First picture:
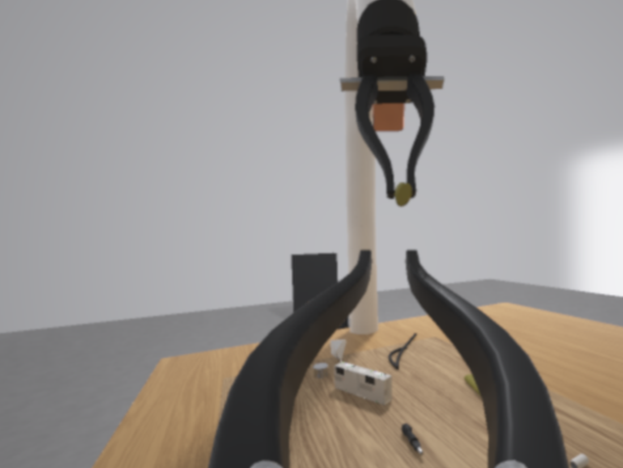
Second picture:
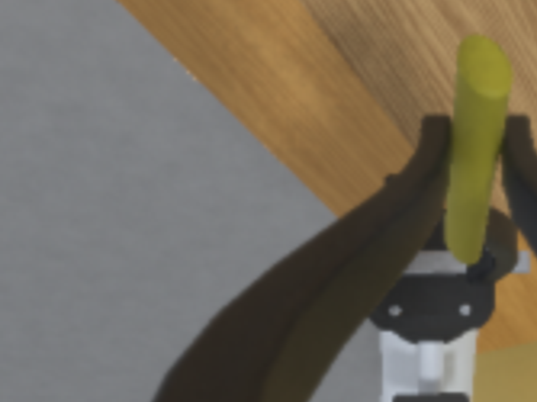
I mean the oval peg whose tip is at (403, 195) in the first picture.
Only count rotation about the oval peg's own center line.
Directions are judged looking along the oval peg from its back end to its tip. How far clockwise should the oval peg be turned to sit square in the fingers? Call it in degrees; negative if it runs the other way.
20.0

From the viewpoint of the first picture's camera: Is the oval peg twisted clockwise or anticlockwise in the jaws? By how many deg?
Clockwise, 20.0°

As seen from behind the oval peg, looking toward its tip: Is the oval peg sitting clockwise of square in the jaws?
No

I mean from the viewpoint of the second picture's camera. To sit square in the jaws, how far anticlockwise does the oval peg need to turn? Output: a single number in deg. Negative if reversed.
-20.0
